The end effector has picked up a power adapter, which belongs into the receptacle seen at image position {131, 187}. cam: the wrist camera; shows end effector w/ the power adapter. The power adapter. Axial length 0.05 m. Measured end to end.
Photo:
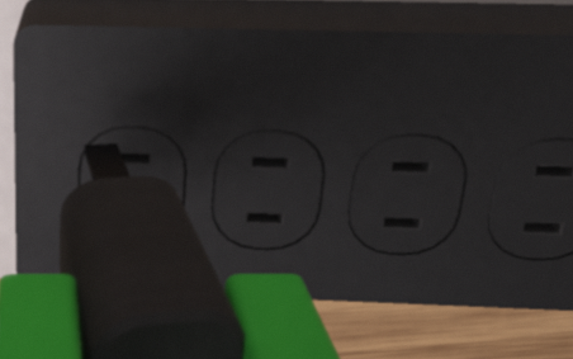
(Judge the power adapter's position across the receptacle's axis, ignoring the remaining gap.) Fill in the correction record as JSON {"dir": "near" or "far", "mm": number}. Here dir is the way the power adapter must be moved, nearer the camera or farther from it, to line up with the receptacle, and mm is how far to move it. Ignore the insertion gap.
{"dir": "far", "mm": 7.9}

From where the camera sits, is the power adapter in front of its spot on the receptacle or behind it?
in front

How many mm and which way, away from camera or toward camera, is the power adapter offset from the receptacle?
7.9 mm toward the camera.

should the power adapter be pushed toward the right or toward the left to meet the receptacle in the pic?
toward the right

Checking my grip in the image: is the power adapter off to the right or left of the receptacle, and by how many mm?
Left, 6.3 mm

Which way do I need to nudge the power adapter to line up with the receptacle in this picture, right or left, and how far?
Right, 6.3 mm

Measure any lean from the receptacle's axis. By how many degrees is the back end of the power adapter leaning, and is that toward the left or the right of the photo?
10°, toward the right.

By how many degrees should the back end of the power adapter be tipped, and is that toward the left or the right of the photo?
10°, toward the left.

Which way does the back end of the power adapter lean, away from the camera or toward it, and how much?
Away from the camera, 5 degrees.

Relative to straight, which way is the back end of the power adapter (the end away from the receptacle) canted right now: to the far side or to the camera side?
Far side
